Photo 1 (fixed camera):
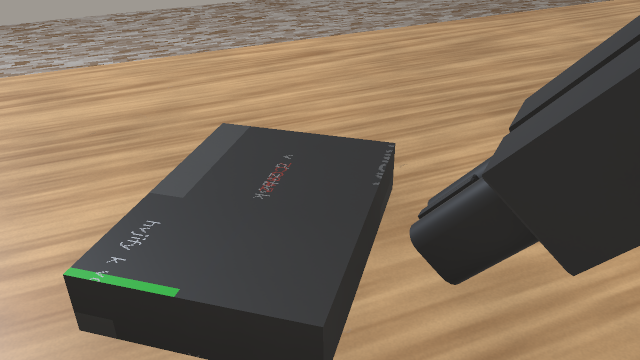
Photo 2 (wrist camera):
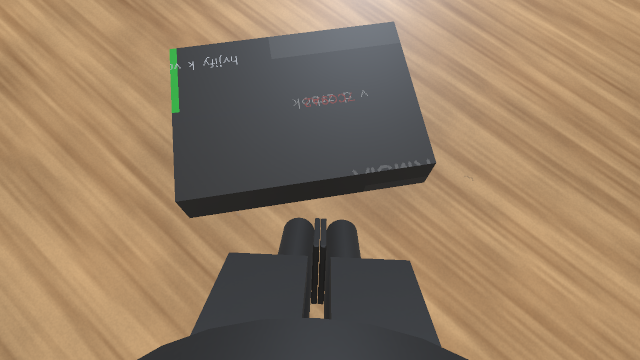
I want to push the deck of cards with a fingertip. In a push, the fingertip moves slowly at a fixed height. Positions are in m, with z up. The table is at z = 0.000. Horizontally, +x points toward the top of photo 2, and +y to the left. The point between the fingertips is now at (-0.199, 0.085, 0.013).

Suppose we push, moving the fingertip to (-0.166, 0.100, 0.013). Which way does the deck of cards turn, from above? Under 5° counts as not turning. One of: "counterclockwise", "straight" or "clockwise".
clockwise

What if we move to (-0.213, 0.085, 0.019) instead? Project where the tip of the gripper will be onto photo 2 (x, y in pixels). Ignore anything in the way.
(319, 281)

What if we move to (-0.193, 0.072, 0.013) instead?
(355, 228)

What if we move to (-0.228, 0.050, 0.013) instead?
(425, 331)
